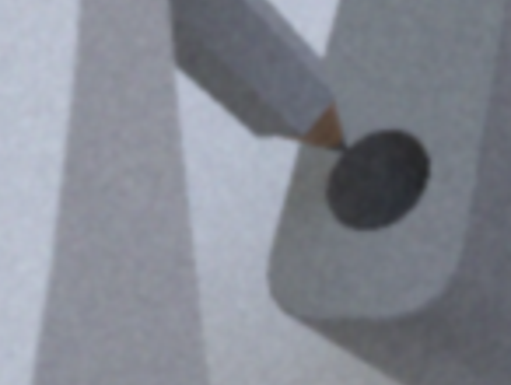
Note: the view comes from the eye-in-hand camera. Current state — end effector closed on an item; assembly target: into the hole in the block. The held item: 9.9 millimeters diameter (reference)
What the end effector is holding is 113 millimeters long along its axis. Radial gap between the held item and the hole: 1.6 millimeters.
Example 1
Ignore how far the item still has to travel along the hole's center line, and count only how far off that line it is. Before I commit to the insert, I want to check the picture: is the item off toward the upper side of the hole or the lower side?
It's off toward the lower side in the picture.
